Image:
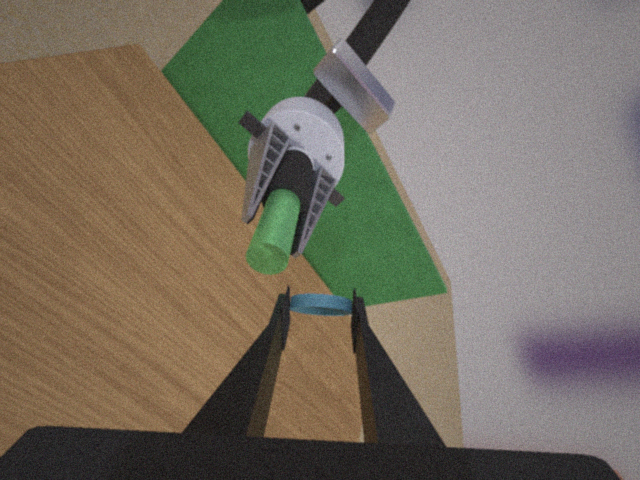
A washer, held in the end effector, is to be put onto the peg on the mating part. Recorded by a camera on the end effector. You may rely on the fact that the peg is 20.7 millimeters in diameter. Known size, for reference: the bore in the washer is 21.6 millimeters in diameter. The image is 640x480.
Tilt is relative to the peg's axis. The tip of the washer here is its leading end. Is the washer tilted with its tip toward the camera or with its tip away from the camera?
It's tilted 30.4° with its tip toward the camera.

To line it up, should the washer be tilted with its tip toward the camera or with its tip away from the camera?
Tilt it 30.4° with its tip away from the camera.

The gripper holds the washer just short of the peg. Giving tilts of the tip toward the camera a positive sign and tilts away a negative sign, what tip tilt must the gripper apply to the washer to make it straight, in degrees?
-30.4°

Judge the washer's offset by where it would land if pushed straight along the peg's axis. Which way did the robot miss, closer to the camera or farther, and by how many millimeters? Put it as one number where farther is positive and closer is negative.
+9.5 mm

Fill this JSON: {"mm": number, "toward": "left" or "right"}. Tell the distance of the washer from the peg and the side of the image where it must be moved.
{"mm": 29.1, "toward": "left"}

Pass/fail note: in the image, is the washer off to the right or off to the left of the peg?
Off to the right

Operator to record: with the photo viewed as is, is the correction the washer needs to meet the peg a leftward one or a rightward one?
Leftward

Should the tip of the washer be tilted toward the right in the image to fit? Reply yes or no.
yes

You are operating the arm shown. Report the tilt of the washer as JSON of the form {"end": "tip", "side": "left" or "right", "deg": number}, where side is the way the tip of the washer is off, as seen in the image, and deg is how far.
{"end": "tip", "side": "left", "deg": 3.7}

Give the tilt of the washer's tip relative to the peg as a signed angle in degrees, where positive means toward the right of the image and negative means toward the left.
-3.7°
